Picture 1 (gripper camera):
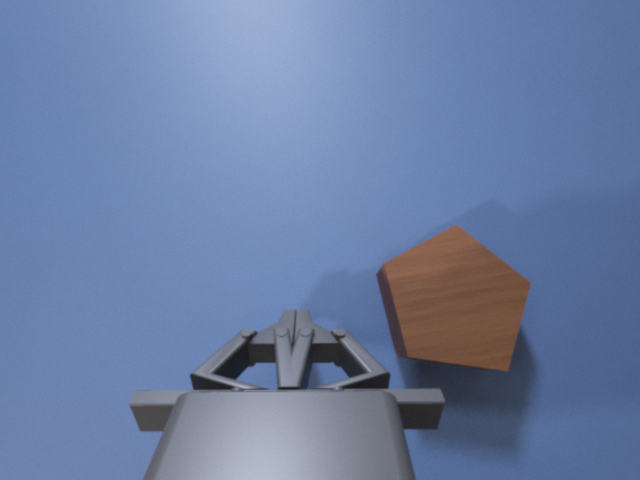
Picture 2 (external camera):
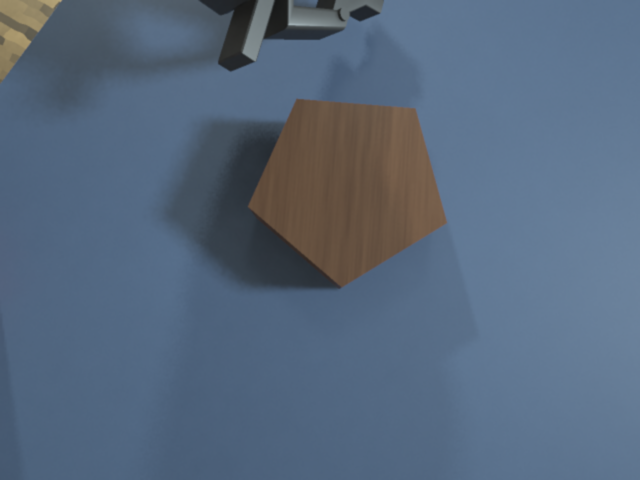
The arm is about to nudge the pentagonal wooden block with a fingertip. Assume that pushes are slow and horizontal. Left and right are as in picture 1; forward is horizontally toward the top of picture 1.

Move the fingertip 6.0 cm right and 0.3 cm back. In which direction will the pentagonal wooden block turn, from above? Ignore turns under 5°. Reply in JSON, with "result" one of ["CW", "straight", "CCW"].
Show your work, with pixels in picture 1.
The push goes from [296, 318] to [416, 325].
In picture 1, it goes mostly right.
The center of mass is at [448, 300].
The push's line passes below the center of mass.
Pushing right, below the center of mass, turns it counterclockwise.
Answer: {"result": "CCW"}

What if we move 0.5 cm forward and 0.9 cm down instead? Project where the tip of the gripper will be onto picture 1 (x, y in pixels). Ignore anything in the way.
[297, 311]
